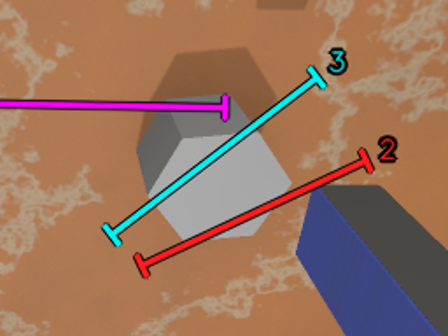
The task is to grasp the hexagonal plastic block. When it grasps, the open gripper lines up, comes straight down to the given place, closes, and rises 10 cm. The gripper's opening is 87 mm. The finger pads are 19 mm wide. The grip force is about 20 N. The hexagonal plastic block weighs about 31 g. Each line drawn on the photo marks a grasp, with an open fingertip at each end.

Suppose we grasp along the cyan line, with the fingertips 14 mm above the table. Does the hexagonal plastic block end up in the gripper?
Yes.
